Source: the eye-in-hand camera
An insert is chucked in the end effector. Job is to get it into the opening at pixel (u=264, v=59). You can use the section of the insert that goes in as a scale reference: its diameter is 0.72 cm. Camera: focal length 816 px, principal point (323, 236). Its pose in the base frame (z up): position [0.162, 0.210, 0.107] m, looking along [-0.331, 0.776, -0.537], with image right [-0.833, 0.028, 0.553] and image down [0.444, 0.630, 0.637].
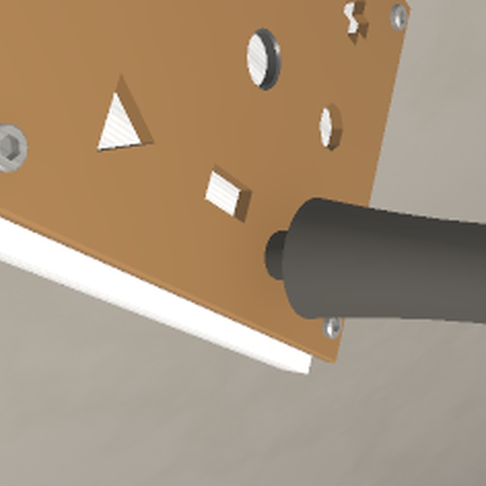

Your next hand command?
Move the insert 27 mm up in the image and 4 mm towards the camera. Then guide it straight in.
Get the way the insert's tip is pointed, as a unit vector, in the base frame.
[0.54, 0.31, -0.78]
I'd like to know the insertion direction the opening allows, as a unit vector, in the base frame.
[0.54, 0.31, -0.78]
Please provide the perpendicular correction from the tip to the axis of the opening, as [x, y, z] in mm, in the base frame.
[-8.9, -21.7, -14.7]
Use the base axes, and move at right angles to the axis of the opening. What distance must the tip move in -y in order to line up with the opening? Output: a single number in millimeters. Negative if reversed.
22
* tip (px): (277, 254)
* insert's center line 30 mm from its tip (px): (477, 272)
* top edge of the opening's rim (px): (265, 31)
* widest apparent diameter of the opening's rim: 56 px
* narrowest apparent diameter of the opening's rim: 30 px
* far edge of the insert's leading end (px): (290, 252)
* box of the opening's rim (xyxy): [249, 31, 279, 87]
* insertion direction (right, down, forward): [-0.87, -0.07, 0.48]
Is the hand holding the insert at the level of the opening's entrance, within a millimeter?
yes
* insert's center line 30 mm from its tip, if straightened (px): (477, 272)
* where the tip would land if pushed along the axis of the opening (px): (276, 254)
